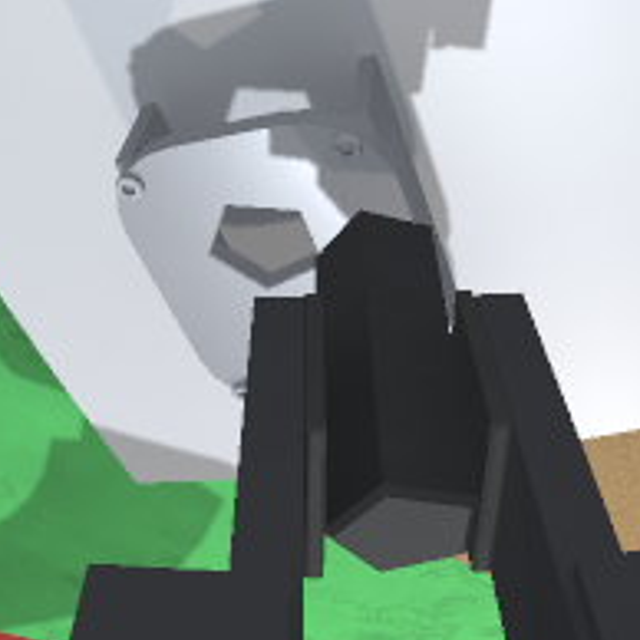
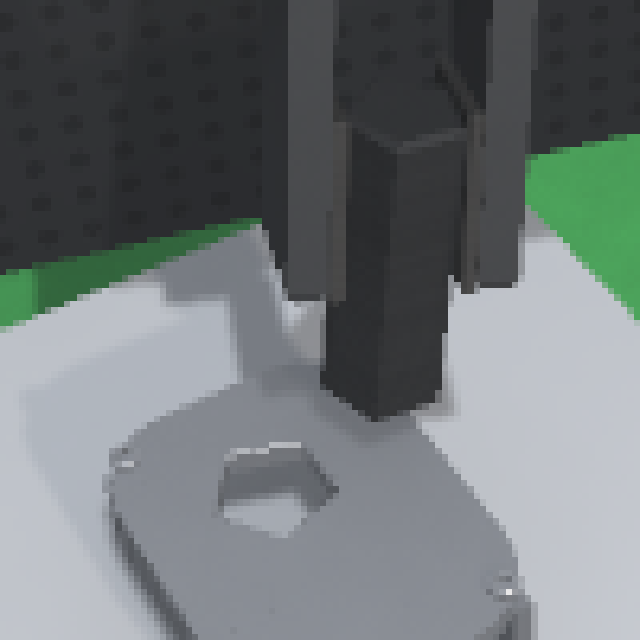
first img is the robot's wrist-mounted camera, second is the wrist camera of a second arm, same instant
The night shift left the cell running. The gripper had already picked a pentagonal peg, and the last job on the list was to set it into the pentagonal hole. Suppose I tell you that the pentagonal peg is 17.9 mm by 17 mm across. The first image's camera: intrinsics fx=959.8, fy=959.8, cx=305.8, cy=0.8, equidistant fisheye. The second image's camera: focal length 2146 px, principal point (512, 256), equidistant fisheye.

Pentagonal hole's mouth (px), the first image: (264, 246)
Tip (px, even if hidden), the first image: (377, 252)
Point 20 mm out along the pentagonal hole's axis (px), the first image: (242, 335)
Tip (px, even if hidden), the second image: (381, 386)
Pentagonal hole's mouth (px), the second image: (273, 487)
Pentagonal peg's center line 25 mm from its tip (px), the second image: (392, 256)
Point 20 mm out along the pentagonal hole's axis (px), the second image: (260, 396)
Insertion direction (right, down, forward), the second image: [0.01, 0.73, 0.68]
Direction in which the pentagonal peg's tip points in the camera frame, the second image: [-0.10, 0.79, 0.61]
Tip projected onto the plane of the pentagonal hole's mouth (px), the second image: (384, 424)
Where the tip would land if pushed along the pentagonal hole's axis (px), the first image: (381, 215)

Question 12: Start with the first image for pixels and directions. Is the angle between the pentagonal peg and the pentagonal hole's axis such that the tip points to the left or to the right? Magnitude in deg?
7 degrees left

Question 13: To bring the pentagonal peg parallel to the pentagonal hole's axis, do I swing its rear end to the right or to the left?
Left

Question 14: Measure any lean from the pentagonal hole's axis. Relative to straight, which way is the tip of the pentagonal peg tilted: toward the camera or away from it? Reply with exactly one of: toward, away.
away

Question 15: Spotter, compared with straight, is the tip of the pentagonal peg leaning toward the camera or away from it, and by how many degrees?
Away from the camera, 5°

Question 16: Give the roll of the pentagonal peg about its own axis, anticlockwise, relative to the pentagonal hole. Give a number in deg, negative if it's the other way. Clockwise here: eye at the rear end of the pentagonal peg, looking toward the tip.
-18

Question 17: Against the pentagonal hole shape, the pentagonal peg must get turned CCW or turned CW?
CCW

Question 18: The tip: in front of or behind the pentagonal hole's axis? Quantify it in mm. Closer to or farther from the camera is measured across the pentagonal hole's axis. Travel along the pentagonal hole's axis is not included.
10.9 mm in front

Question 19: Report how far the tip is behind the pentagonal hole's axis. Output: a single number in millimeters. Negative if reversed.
-10.9

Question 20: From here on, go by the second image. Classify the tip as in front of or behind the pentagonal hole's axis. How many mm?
10.1 mm behind

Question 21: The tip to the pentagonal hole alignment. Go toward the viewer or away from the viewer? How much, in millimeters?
10.1 mm toward

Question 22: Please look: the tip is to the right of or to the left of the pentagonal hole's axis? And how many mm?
17.9 mm right

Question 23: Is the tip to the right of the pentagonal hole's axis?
Yes

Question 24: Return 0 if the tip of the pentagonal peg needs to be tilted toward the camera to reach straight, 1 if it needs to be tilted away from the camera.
1

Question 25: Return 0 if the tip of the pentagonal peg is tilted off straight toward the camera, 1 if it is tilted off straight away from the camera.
0
